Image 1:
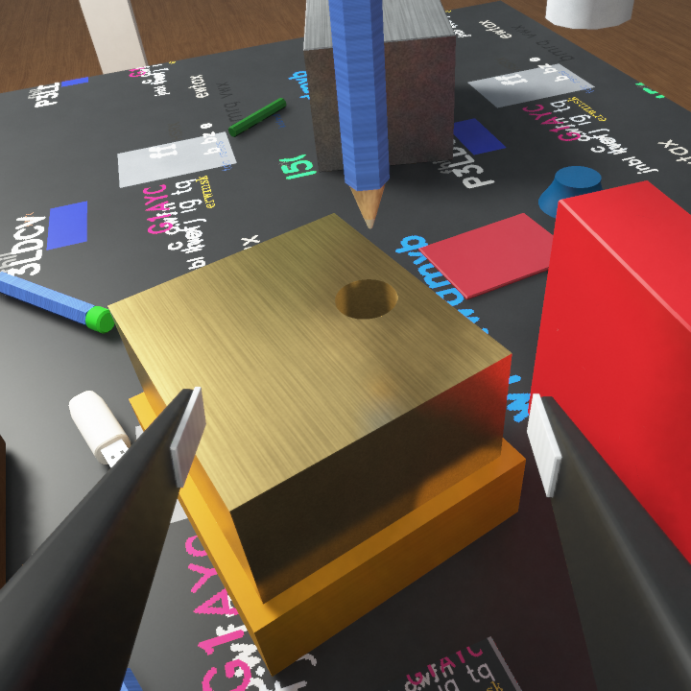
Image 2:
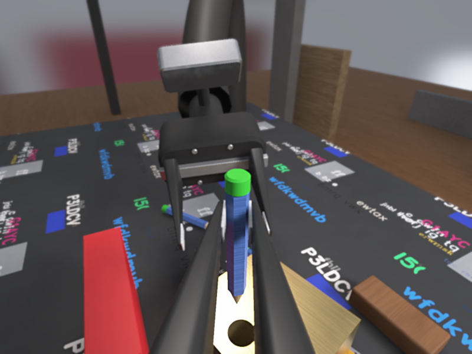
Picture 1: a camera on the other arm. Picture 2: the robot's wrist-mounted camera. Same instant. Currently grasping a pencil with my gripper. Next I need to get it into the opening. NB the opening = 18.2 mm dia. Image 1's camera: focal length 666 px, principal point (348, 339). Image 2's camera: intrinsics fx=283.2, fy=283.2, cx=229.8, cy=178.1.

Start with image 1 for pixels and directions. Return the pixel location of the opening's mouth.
(366, 298)

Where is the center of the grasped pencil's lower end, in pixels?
(370, 227)

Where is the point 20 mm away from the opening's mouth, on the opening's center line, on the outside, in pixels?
(361, 240)

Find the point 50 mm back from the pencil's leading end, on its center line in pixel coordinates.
(356, 23)

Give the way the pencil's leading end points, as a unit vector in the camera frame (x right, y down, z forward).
[0.08, 0.74, 0.67]

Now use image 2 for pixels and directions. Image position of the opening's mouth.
(241, 332)

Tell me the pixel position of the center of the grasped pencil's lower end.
(236, 303)

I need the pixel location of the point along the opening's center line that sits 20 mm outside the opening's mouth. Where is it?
(242, 312)

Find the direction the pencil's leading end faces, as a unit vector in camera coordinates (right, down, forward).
[0.01, 0.86, 0.51]

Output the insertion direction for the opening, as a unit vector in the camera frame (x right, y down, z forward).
[0.00, 0.86, 0.51]

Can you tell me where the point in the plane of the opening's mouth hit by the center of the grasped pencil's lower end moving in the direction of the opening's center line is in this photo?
(236, 329)

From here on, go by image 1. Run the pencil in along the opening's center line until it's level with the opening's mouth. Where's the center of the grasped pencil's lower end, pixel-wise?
(375, 303)

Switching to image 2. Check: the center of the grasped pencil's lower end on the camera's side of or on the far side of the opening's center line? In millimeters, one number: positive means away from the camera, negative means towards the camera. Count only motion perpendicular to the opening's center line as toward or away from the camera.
1.8

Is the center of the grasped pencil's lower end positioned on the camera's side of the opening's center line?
No

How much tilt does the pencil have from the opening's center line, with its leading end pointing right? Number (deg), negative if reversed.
0

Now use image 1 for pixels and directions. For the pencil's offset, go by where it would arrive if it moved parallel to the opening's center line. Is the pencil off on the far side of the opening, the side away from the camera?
No

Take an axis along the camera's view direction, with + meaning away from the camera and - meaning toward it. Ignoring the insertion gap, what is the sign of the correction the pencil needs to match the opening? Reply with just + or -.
+
